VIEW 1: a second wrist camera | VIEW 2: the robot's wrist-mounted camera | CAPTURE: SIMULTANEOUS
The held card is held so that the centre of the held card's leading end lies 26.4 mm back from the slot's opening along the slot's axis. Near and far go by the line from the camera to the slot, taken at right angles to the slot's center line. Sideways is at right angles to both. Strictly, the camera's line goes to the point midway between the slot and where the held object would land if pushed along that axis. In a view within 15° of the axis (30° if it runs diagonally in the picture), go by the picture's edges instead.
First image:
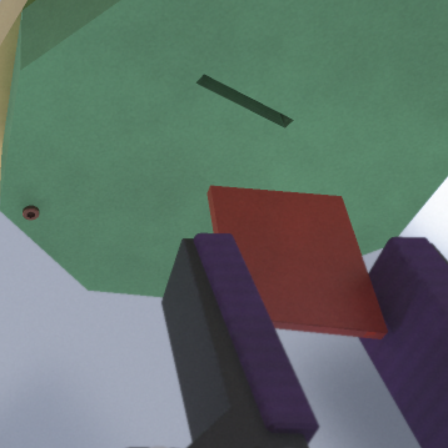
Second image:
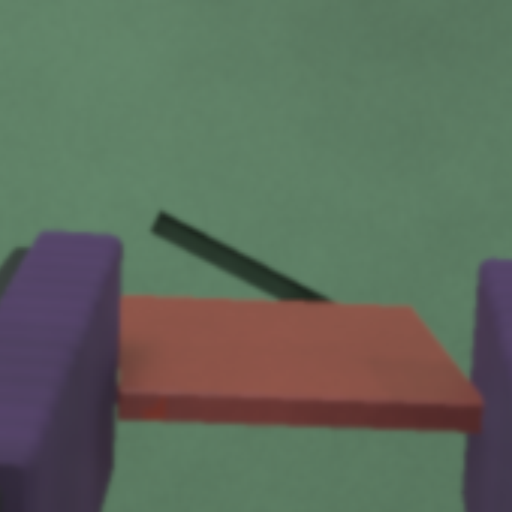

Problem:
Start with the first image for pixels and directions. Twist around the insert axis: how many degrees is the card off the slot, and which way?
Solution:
25°, counterclockwise

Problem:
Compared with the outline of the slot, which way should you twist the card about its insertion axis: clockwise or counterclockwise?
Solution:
Twist it clockwise.

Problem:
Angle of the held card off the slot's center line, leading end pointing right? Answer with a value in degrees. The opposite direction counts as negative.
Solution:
2

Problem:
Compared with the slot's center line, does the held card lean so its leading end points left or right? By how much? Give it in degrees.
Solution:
Right, 2 degrees

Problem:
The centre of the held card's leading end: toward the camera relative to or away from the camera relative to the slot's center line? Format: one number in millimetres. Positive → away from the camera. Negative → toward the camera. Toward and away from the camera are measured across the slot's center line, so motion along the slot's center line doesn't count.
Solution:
2

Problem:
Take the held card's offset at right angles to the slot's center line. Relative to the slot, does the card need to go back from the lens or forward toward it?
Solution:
Forward toward the lens, 2 mm.
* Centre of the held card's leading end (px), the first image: x=273, y=193
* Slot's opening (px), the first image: x=245, y=101
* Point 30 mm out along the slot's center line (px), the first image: x=276, y=199
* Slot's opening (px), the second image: x=265, y=278
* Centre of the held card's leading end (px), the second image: x=266, y=312
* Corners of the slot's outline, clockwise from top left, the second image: x=160, y=209, x=381, y=325, x=369, y=347, x=148, y=231
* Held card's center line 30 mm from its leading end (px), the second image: x=300, y=404
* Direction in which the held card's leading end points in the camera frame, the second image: [-0.06, -0.02, 1.00]
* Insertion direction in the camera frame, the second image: [-0.02, -0.02, 1.00]
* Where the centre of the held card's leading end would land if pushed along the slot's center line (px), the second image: x=256, y=258
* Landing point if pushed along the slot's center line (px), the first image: x=246, y=109

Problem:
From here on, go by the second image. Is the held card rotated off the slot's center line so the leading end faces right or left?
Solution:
Left

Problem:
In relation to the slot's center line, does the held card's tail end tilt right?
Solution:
Yes
